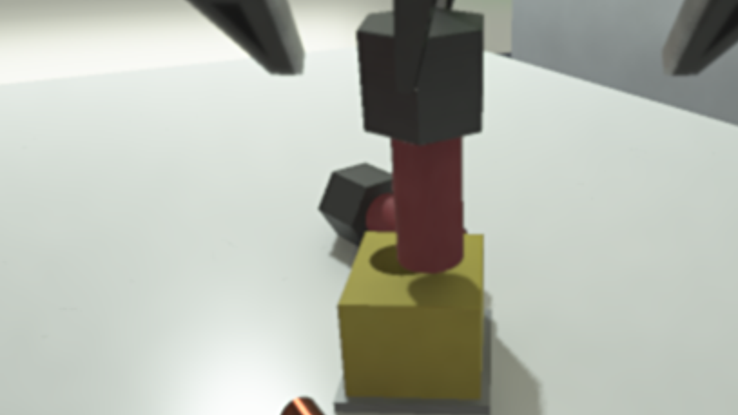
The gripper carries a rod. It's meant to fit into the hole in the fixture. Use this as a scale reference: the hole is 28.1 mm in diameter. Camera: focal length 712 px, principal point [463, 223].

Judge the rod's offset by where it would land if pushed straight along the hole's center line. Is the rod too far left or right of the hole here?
right
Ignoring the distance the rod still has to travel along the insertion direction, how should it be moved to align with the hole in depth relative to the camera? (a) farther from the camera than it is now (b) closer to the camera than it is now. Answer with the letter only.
a
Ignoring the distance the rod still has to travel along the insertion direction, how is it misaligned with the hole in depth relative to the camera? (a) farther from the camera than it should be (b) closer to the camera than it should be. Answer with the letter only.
b
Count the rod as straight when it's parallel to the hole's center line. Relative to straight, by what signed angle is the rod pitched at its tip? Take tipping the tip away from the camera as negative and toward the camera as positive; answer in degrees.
-5°
